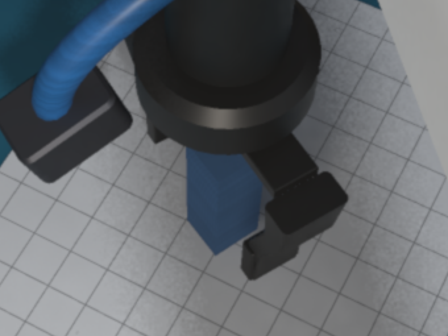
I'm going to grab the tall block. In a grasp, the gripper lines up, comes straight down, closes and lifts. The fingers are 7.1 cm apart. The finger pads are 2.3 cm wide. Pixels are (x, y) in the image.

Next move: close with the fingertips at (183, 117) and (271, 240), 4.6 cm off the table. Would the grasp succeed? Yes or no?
Yes
